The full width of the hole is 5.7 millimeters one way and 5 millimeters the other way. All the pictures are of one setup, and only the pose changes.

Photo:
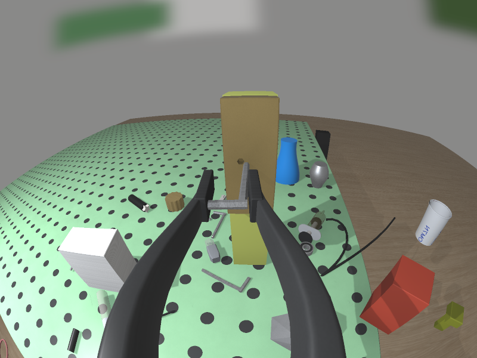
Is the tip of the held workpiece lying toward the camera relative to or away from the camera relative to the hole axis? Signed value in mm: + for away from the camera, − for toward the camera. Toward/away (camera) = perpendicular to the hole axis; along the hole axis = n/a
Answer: 2
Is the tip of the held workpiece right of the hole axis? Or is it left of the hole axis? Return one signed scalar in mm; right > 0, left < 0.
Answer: 5
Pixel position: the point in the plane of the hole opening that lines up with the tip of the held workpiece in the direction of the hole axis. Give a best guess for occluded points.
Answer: (246, 164)

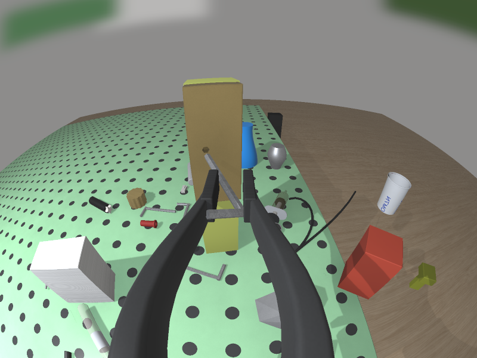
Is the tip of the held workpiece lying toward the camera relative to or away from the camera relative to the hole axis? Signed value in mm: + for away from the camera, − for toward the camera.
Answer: 3
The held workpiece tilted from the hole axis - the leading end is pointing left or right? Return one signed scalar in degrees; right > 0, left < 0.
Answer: -16
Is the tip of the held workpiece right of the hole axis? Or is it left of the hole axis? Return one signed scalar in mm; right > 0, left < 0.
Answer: 1
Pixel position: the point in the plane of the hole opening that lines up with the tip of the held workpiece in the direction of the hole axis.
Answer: (206, 153)

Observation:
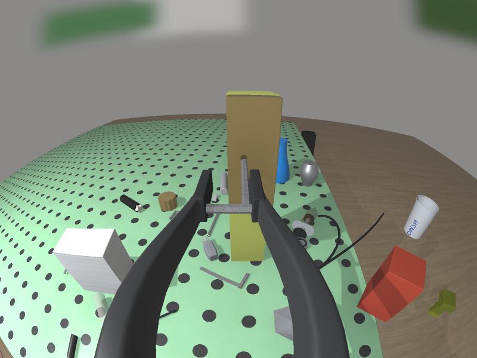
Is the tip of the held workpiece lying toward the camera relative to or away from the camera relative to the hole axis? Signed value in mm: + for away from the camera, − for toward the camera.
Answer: 0
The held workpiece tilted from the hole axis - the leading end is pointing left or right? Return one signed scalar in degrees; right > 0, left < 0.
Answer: 0
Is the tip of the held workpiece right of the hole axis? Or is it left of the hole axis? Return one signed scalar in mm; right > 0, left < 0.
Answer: 0
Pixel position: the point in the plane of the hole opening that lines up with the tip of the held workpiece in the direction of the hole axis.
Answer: (243, 157)

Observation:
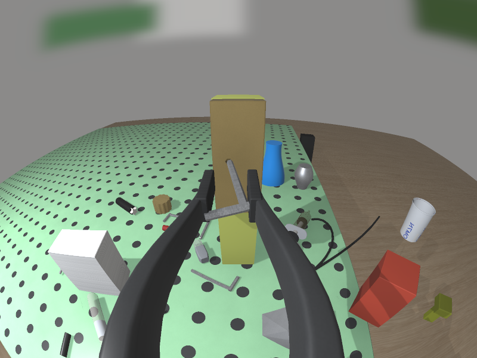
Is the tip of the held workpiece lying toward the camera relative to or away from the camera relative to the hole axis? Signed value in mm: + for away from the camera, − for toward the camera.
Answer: -2
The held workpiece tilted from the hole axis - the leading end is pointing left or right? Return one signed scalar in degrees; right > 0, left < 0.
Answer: -10
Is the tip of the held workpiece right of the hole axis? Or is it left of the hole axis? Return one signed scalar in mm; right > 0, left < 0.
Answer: 1
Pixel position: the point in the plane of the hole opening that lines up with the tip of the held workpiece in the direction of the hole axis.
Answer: (230, 158)

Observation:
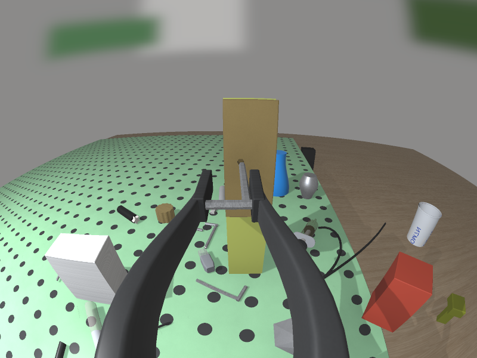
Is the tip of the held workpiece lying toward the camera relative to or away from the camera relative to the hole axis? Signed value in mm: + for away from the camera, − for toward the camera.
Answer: 1
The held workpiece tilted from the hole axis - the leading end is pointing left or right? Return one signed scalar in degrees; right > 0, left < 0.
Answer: -2
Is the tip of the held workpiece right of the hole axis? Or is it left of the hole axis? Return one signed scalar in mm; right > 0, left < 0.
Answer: 1
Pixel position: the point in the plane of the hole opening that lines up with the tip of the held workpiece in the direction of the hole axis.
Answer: (241, 163)

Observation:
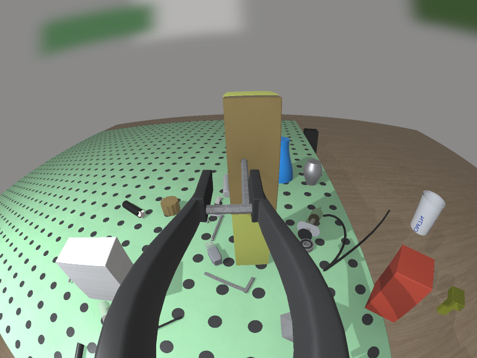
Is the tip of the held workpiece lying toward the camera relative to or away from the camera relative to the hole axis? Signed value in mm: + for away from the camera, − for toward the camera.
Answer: 0
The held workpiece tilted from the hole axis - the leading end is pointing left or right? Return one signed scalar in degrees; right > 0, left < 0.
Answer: 0
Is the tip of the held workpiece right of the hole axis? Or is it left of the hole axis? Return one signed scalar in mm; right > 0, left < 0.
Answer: 0
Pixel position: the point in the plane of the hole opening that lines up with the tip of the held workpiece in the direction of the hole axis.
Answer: (244, 161)

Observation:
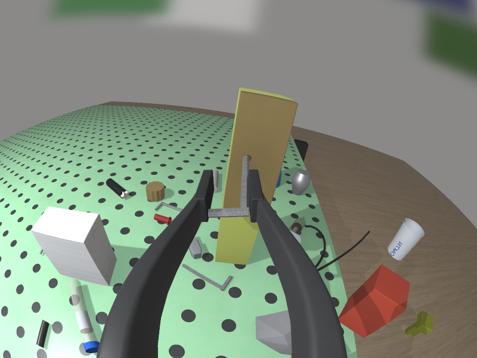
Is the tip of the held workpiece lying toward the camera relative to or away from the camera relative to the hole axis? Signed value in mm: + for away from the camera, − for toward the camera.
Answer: -1
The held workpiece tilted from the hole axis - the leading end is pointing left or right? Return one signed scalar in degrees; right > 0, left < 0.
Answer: 3
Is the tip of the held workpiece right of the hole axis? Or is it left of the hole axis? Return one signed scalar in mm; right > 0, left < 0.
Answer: -2
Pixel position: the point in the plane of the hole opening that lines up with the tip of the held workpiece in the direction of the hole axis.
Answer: (245, 157)

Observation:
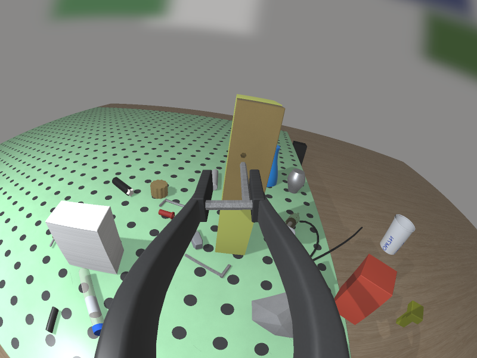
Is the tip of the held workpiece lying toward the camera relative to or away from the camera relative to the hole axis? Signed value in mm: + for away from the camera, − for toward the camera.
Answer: -3
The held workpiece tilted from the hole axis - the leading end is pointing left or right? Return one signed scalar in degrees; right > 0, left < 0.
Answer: -1
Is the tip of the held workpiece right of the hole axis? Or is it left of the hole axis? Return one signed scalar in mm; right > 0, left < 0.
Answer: -1
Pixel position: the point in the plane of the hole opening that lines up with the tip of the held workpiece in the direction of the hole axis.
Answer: (242, 152)
